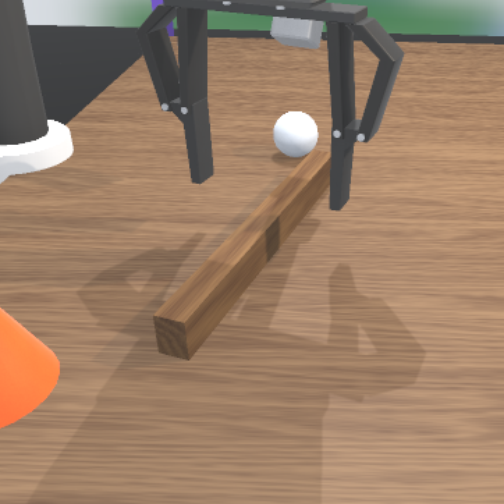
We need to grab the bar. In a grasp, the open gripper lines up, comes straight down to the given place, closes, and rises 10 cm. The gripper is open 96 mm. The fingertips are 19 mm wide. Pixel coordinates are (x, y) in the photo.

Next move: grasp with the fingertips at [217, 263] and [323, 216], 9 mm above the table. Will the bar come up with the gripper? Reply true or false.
false
